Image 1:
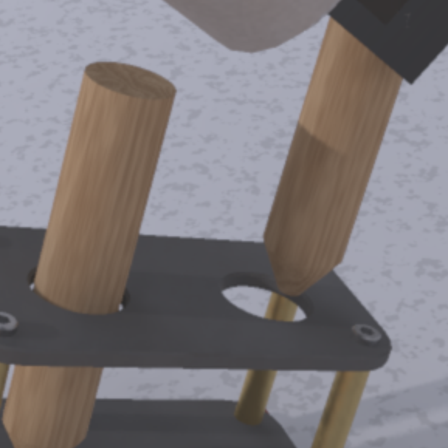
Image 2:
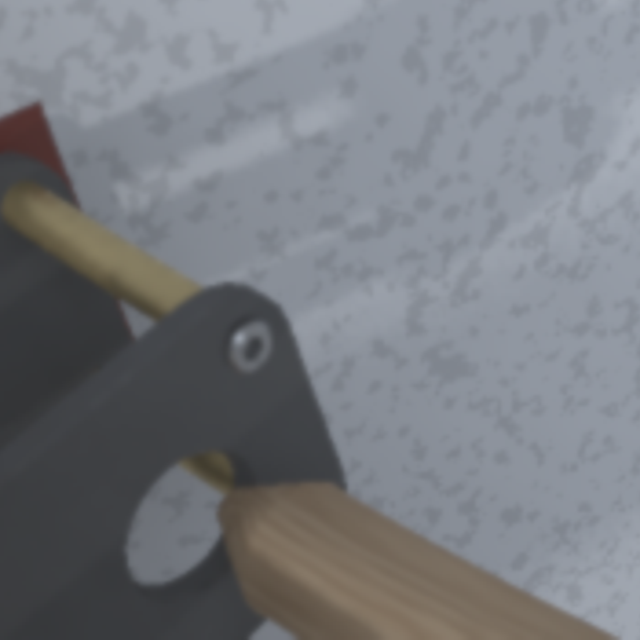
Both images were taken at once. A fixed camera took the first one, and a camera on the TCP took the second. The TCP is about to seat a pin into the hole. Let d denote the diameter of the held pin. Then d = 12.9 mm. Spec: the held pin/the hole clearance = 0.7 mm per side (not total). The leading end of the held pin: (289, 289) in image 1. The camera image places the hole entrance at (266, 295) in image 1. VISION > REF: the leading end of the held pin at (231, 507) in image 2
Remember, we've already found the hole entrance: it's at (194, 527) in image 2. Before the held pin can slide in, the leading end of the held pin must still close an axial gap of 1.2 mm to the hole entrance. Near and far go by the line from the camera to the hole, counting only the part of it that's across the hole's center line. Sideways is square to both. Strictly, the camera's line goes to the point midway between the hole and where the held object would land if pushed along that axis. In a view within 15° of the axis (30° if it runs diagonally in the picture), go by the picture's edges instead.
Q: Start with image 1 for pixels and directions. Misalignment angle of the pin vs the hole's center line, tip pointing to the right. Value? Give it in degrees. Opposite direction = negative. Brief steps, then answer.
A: Tip at (289, 289)
30 mm back along its center line: (344, 116)
If it were straight, that would be at (343, 116)
The difference has a component of 1.0 px to the right
At about 6.73 px/mm, that's 1.0 / 6.73 = 0.1 mm
Its tail end leans asin(0.1 / 30) = 0° that way
=> 0
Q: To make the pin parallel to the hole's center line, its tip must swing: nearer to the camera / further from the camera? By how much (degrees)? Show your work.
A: If it were straight, the pin would be seen about 65° from end-on
It's seen about 65° from end-on
Its tail end leans 65 - 65 = 0°
=> 0°
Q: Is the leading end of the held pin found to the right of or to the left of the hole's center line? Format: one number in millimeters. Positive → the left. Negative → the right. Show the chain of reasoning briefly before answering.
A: Tip at (289, 289), hole at (266, 295)
Gap along the axis ≈ 1.2 mm
Pushed straight in, it lands at (287, 296)
Its miss has a component of 19.7 px to the right
Scale that way ≈ 6.4 px/mm
Offset = 19.7 / 6.4 = 3.1 mm
=> -3.1
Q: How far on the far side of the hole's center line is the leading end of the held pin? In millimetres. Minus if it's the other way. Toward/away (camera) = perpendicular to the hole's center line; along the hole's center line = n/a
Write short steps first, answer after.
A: Image 1: tip at (289, 289), hole at (266, 295)
Image 2: tip at (231, 507), hole at (194, 527)
Let g be the gap along the axis, d the offset away from image 1's camera, and s the offset to the right in image 1
s ≈ 3.1 mm
In image 1 it looks 1.9 mm out along the axis: 0.9 g + 0.43 d = 1.9
In image 2 it looks -3.4 mm across the axis (down is positive): -0.77 d - 0.64 s = -3.4
Solving: g = 1.2 mm, d = 1.8 mm
=> 1.8
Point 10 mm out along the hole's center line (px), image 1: (284, 239)
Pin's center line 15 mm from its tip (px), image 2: (363, 590)
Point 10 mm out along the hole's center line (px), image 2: (277, 583)
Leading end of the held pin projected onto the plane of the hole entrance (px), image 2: (222, 501)
